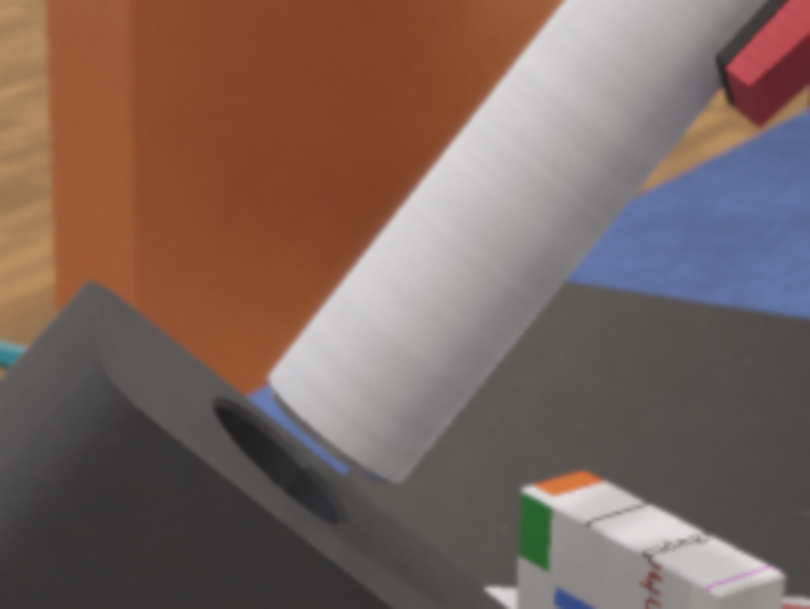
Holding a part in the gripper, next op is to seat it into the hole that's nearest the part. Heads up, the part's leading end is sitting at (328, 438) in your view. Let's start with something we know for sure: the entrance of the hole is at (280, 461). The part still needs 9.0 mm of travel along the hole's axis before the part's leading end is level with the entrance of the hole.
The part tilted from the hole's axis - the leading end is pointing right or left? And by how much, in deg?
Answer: Right, 5°

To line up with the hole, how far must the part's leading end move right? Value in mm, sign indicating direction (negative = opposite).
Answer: -3.0

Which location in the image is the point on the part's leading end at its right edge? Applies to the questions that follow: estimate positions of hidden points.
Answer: (384, 483)

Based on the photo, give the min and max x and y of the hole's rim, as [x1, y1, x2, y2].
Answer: [217, 401, 343, 521]

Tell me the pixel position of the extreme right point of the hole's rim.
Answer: (343, 519)

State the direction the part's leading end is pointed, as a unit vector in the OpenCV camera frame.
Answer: [-0.61, 0.76, 0.22]

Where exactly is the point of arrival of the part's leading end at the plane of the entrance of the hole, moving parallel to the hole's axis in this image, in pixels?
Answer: (290, 477)
